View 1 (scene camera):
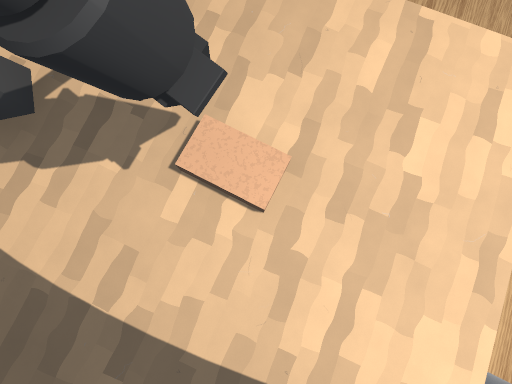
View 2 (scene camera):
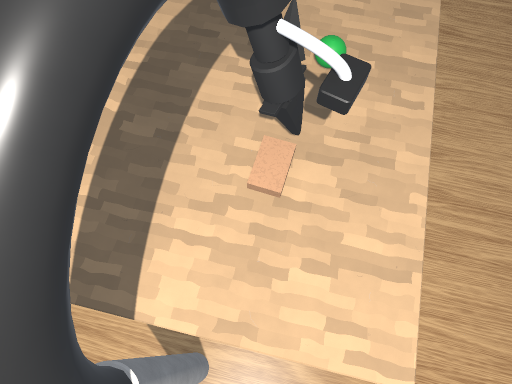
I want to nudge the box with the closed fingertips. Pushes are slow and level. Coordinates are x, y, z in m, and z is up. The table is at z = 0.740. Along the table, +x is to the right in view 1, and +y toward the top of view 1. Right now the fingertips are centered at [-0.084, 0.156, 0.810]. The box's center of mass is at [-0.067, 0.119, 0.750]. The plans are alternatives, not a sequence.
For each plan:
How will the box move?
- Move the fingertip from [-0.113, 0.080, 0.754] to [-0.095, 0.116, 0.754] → It slides, and turns clockwise by about 15° (seen from above).
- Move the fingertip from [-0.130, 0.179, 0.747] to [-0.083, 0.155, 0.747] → It slides, and turns clockwise by about 10° (seen from above).
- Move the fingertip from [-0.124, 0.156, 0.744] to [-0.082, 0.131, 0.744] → It slides along with almost no turn.
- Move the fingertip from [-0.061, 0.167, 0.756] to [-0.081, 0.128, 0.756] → It slides, and turns counterclockwise by about 30° (seen from above).
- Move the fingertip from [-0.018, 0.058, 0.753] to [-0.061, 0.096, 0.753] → It slides, and turns clockwise by about 15° (seen from above).
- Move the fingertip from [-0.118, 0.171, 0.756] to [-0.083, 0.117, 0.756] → It slides, and turns counterclockwise by about 10° (seen from above).
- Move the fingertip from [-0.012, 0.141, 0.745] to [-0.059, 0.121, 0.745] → It slides, and turns clockwise by about 10° (seen from above).
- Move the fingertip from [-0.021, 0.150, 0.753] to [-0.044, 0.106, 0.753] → It slides, and turns clockwise by about 35° (seen from above).
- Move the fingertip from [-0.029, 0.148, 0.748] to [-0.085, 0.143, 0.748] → It slides, and turns counterclockwise by about 20° (seen from above).
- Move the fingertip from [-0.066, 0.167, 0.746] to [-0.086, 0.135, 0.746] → It slides, and turns counterclockwise by about 35° (seen from above).
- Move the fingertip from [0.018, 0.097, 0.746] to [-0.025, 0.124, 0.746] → It slides, and turns counterclockwise by about 5° (seen from above).
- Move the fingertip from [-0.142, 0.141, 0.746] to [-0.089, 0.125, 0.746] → It slides along with almost no turn.
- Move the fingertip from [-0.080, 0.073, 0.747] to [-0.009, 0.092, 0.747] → It slides, and turns counterclockwise by about 25° (seen from above).
